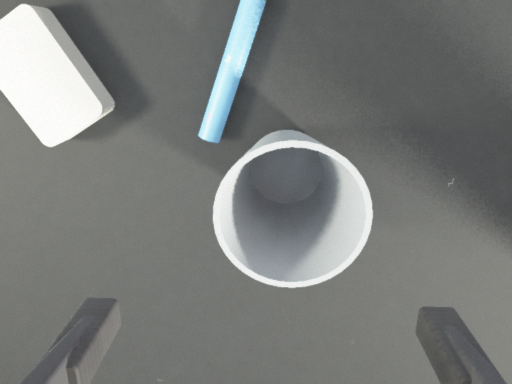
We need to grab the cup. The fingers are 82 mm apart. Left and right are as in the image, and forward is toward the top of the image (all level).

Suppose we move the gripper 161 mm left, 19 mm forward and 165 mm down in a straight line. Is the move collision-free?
Yes
